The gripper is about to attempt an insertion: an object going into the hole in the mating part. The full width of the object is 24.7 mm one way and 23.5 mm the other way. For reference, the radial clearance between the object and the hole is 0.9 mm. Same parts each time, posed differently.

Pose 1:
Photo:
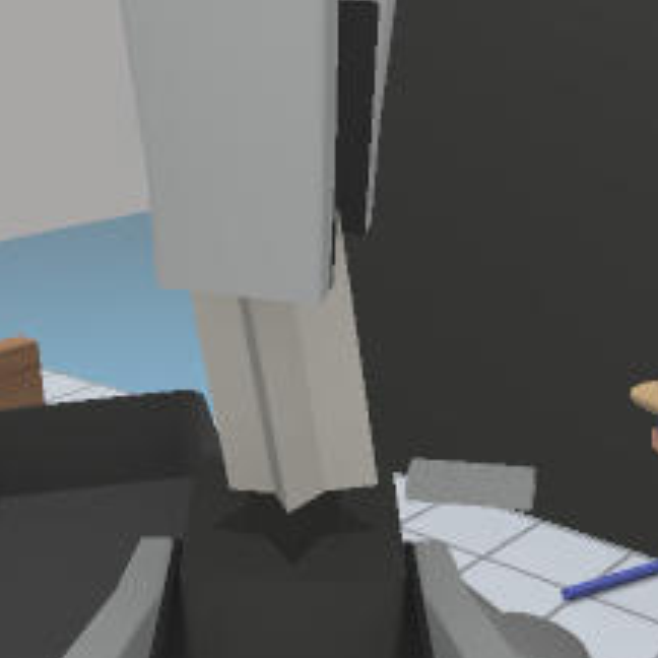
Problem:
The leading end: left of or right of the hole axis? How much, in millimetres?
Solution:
Right, 2 mm

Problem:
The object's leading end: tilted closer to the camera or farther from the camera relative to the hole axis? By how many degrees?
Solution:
Closer, 8°

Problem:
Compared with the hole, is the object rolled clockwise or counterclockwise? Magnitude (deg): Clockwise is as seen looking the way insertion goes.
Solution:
Clockwise, 14°

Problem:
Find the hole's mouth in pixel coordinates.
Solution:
[293, 512]

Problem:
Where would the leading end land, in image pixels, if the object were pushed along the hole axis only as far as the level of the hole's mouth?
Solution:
[307, 513]

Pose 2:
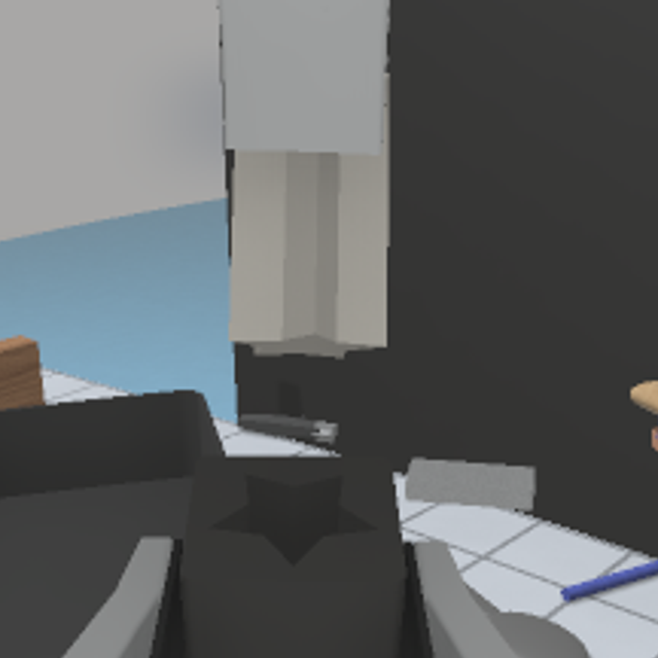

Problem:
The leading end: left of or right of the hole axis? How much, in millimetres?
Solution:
Right, 2 mm

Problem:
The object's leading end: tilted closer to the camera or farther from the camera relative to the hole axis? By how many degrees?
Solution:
Closer, 34°

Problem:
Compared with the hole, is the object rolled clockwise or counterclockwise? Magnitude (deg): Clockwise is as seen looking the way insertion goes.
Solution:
Counterclockwise, 5°

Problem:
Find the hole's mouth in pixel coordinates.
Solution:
[293, 512]

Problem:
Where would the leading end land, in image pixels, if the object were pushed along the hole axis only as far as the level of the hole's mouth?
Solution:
[303, 489]

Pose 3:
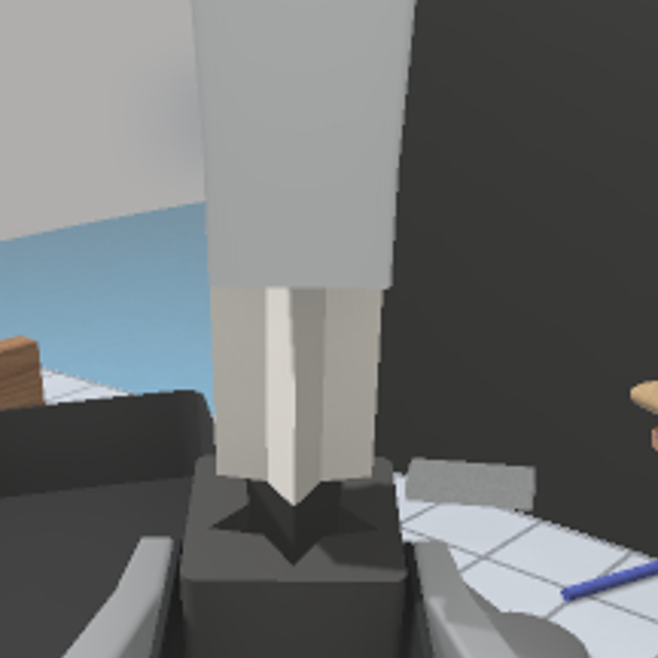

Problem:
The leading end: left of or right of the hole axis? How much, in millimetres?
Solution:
0 mm

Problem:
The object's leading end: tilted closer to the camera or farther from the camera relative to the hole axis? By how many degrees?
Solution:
0°

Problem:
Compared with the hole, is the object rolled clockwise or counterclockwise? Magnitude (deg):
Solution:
0°

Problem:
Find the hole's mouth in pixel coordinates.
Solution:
[293, 512]

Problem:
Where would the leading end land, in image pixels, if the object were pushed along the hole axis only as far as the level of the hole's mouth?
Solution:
[293, 512]

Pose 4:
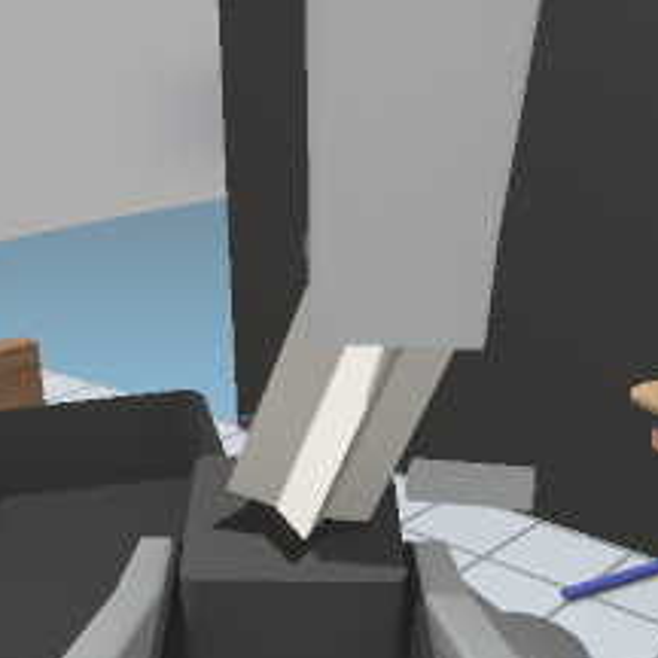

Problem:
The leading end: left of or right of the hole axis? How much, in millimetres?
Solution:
0 mm

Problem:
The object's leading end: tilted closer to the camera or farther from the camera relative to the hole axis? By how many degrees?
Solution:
Farther, 1°

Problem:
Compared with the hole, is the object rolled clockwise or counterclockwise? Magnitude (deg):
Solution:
Counterclockwise, 7°

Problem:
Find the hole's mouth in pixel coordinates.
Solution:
[293, 512]

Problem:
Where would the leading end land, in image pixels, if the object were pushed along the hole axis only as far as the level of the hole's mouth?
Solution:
[296, 512]
